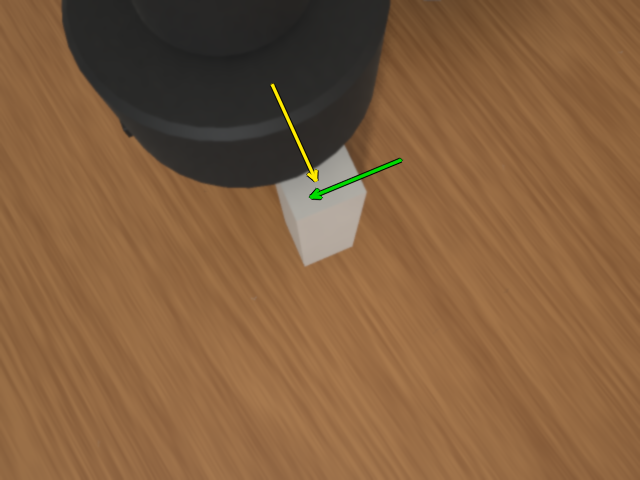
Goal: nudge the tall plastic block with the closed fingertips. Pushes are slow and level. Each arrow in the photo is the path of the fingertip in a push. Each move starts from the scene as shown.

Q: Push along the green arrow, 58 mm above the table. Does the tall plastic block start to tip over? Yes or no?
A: Yes

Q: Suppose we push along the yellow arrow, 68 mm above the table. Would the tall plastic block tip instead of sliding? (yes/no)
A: yes
